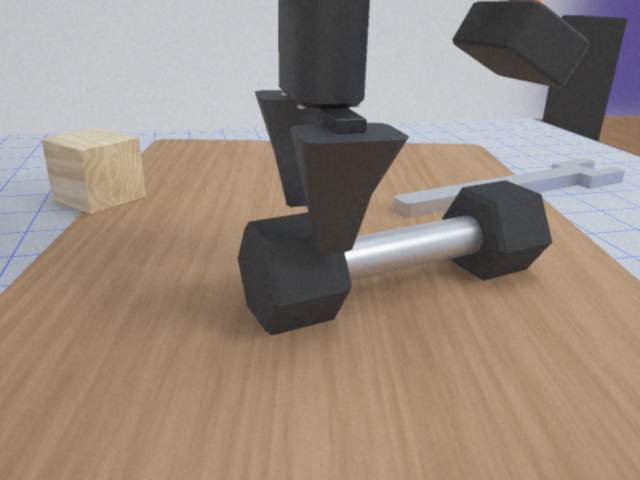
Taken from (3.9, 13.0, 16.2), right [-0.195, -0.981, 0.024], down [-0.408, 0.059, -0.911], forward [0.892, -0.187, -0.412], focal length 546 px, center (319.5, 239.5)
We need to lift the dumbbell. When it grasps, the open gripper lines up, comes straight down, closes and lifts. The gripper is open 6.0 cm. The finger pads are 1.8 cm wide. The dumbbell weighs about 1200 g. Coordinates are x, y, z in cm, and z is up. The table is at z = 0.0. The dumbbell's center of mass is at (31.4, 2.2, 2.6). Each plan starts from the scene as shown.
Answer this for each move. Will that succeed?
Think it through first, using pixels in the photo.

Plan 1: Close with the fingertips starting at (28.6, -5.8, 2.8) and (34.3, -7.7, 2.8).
Open fingertips: (554, 257) and (530, 217)
Their height above the table: 2.8 cm
Way in: clear.
The fingers overlap it by 2.4 cm from their tips.
They meet a corner or a slope.
That's too steep for friction to hold.
Answer: No.

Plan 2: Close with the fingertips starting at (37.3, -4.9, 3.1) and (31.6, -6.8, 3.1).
Open fingertips: (472, 200) and (541, 230)
Their height above the table: 3.1 cm
Way in: a finger hits the dumbbell at (547, 218).
Answer: No.
